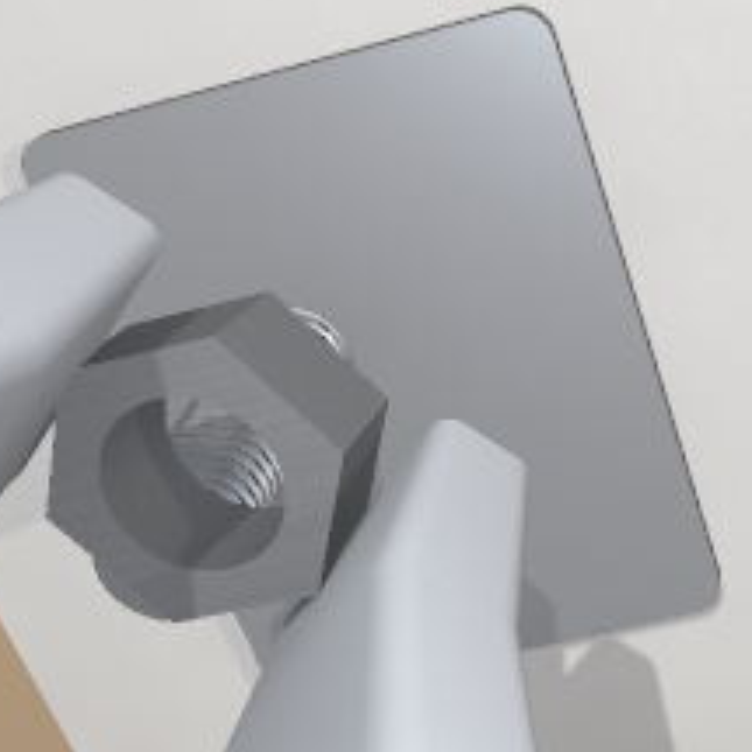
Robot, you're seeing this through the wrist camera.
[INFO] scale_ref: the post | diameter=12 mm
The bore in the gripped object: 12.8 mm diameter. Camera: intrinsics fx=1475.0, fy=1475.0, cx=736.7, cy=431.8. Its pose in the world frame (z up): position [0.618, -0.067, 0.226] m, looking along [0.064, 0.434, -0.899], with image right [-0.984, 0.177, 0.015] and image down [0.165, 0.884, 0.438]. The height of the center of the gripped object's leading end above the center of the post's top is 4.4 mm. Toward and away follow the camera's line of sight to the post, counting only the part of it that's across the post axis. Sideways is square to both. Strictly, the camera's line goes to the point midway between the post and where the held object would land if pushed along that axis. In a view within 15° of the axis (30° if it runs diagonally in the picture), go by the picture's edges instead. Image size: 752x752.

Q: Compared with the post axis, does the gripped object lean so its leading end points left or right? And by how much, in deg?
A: right, 6.5 degrees
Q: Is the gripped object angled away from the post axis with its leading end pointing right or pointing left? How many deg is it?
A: right, 6.5 degrees
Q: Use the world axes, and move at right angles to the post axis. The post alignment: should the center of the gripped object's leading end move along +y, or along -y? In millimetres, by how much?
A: +y, 12.1 mm
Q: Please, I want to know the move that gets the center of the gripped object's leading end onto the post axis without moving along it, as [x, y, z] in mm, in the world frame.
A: [12.6, 12.1, 0.0]
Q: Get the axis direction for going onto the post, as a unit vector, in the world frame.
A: [0.00, 0.00, -1.00]
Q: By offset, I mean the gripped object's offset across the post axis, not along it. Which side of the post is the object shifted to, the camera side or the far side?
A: The camera side, 17.4 mm.
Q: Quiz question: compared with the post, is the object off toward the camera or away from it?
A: Toward it
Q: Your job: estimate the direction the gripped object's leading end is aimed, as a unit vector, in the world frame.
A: [-0.08, 0.08, -0.99]
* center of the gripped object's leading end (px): (250, 428)
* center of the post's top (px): (163, 563)
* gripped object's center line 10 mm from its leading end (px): (193, 485)
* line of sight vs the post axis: 36.5 degrees
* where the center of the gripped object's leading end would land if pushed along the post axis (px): (266, 403)
